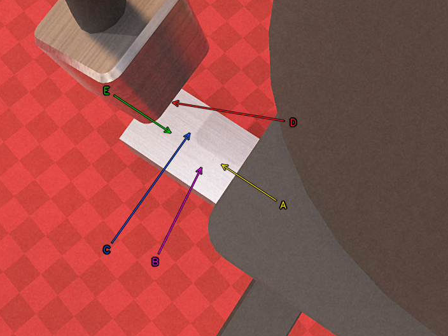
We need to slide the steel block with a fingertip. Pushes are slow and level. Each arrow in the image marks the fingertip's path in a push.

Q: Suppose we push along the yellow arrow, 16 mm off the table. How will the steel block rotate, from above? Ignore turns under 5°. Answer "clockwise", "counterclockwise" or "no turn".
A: no turn
